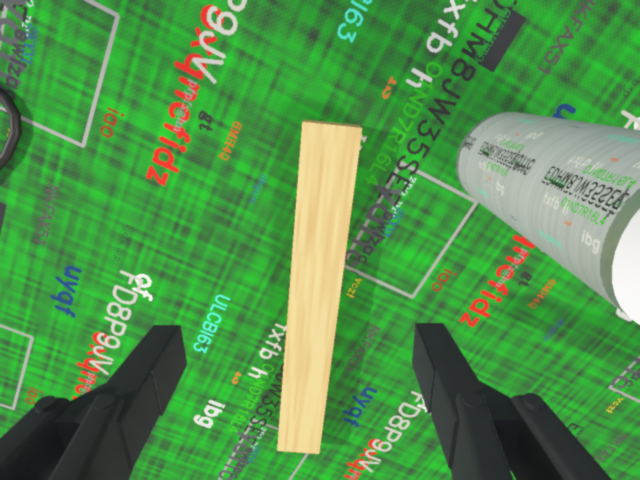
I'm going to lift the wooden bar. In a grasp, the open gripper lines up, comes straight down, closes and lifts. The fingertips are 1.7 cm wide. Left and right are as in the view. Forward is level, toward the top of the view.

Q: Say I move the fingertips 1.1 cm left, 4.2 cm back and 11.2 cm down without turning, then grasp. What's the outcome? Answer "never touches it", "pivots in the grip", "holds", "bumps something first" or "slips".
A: holds
